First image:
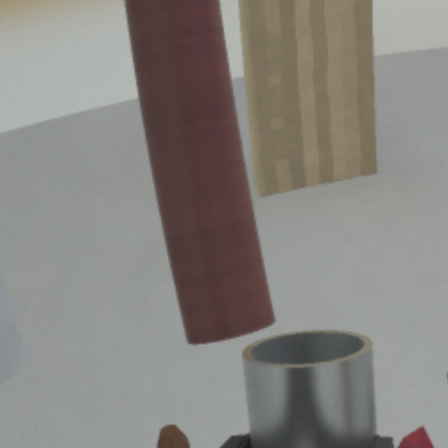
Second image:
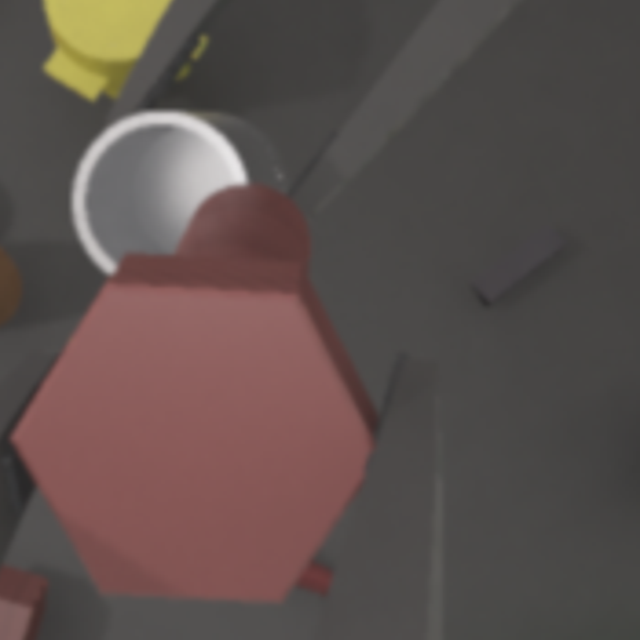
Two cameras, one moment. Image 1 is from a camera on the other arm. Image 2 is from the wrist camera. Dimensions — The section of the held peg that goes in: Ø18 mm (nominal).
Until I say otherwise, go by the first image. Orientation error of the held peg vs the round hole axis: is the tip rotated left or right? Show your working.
Tip at x=231, y=331
50 mm back along its center line: x=183, y=80
If it were straight, that would be at x=216, y=73
The difference has a component of 34.3 px left
At about 5.3 px/mm, that's 34.3 / 5.3 = 6.5 mm
Its rear end leans asin(6.5 / 50) = 7° that way, so its tip points right
Answer: Right

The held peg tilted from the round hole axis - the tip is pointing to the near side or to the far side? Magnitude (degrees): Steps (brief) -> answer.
If it were straight, the held peg would be seen about 76° from end-on
It's seen about 81° from end-on
Its rear end leans 81 - 76 = 5° to the far side, so its tip points to the near side
Answer: 5° to the near side

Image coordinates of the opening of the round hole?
x=307, y=347

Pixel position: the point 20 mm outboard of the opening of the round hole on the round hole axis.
x=301, y=247

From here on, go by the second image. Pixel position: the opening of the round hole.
x=160, y=201

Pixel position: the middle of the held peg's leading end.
x=247, y=245

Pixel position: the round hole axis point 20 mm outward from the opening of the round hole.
x=130, y=207

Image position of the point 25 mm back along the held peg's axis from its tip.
x=237, y=282

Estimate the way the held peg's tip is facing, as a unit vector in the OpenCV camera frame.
[-0.18, -0.31, 0.93]

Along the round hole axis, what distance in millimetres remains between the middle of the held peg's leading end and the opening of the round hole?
4.3 mm

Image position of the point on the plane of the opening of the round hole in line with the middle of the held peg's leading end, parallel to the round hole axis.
x=251, y=243

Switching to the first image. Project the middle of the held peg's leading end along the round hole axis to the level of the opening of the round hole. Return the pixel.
x=233, y=352
